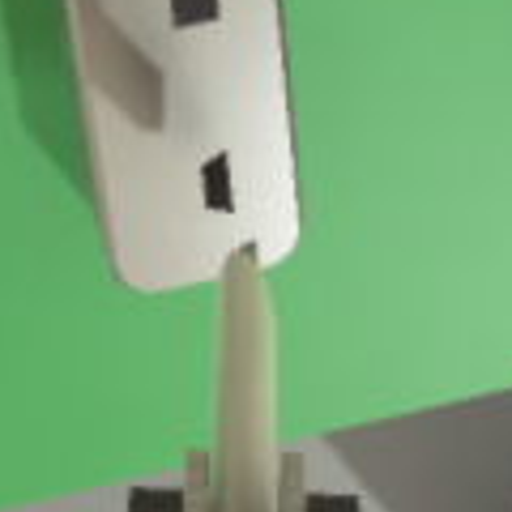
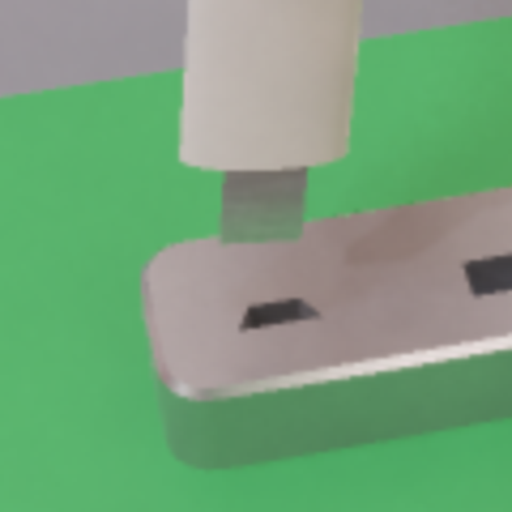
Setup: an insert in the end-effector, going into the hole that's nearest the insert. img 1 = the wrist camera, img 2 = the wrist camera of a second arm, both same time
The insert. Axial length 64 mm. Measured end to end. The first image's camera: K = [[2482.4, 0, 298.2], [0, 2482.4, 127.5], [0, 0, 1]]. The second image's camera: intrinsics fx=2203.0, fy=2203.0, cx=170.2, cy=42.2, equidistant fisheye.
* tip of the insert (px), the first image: (247, 271)
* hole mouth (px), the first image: (216, 184)
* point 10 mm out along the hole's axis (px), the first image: (243, 253)
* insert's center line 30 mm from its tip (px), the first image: (242, 484)
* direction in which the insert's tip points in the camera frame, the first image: [-0.01, -0.48, 0.88]
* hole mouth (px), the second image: (277, 312)
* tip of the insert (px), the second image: (257, 235)
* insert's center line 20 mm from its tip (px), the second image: (274, 26)
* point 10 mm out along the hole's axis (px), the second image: (274, 238)
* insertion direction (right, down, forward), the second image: [0.06, 0.71, 0.70]
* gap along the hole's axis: 11 mm
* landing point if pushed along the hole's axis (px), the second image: (261, 315)
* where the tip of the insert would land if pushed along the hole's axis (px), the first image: (218, 197)

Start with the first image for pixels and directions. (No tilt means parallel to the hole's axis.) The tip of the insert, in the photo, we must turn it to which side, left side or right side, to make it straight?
left

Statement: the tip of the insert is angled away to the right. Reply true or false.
true

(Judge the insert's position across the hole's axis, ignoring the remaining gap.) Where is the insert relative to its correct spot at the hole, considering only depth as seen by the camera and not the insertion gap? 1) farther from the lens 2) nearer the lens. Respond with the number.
1

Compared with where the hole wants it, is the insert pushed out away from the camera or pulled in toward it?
Pushed out

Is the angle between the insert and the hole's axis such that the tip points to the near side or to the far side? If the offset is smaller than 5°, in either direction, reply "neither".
far side

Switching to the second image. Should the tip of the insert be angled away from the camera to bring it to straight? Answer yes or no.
yes

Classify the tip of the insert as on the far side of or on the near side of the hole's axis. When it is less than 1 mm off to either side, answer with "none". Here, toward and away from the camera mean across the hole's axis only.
none
